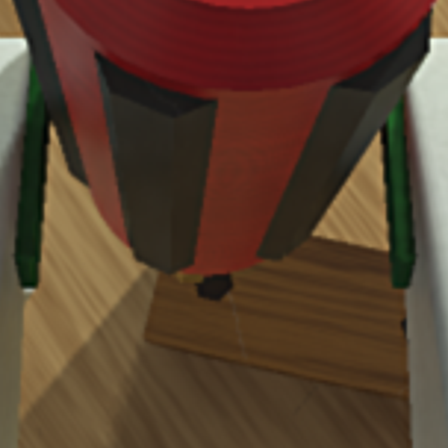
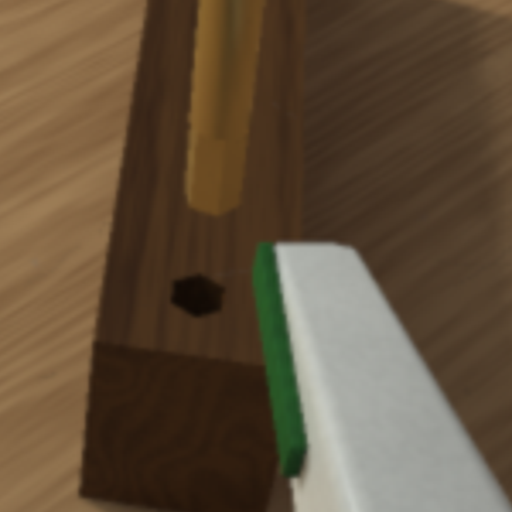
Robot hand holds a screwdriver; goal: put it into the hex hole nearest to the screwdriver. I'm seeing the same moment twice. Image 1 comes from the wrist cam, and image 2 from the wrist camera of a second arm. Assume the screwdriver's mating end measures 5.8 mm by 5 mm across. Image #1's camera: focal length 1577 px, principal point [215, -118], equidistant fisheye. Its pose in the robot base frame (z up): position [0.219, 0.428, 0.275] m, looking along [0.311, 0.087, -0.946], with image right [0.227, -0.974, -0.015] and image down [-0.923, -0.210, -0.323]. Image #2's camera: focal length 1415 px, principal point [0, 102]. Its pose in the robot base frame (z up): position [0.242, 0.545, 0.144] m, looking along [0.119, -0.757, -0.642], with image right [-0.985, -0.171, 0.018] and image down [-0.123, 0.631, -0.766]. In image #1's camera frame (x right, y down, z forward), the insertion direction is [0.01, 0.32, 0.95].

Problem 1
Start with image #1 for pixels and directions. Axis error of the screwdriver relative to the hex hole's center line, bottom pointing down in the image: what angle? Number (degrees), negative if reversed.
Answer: 2

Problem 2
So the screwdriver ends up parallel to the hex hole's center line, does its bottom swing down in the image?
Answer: No

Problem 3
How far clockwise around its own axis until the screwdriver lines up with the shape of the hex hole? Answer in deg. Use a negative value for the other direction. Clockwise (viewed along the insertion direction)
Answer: 13

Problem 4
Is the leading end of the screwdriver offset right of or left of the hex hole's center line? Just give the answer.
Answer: Left

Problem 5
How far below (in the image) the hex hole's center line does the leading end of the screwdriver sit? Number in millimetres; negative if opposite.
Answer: -1

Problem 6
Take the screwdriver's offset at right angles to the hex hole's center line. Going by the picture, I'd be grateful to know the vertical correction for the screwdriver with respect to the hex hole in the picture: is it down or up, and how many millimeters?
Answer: Down, 1 mm

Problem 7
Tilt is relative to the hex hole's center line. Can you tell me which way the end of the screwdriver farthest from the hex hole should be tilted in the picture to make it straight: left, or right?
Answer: Left

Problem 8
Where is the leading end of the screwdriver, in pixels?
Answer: [190, 265]

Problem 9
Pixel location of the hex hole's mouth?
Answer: [213, 281]

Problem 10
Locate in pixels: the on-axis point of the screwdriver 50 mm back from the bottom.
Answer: [197, 214]

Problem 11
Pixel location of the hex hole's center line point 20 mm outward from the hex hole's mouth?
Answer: [211, 271]

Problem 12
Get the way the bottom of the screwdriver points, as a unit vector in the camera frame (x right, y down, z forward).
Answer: [-0.03, 0.35, 0.94]

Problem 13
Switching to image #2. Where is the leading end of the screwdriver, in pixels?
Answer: [212, 199]

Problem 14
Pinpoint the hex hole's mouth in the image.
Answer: [198, 295]

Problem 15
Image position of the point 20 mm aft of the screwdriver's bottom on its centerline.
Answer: [228, 36]

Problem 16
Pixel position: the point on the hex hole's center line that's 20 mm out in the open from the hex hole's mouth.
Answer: [219, 161]

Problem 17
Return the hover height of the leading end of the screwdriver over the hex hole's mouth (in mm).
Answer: 18 mm

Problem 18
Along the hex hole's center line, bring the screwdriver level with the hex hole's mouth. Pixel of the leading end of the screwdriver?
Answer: [193, 316]

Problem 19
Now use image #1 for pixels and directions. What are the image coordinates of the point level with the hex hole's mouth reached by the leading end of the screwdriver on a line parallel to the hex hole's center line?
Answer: [194, 275]
